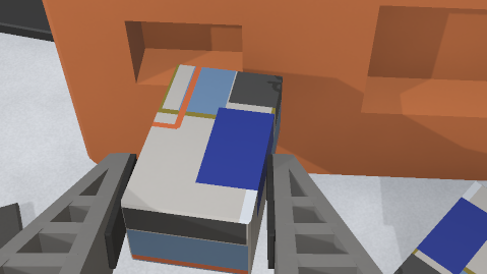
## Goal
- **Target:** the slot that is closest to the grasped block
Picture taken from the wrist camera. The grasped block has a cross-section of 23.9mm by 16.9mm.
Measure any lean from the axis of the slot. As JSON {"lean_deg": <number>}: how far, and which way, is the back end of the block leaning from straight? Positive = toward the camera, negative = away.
{"lean_deg": 3}
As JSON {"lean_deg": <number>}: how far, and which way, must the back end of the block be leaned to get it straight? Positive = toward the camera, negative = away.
{"lean_deg": -3}
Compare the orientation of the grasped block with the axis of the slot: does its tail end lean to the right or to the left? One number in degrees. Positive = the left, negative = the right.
7
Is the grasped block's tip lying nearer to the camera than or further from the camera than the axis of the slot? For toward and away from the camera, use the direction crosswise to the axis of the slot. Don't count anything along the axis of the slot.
further
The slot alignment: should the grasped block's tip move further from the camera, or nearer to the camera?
nearer
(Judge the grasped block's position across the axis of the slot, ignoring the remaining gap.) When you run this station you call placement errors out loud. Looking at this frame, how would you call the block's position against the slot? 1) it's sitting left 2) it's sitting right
2
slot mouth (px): [186, 56]
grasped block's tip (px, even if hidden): [230, 98]
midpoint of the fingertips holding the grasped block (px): [202, 169]
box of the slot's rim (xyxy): [124, 20, 243, 88]
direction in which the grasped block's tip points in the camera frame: [0.15, -0.69, 0.70]
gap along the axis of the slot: 8 mm
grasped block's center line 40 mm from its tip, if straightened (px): [214, 244]
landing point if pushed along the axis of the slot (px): [233, 74]
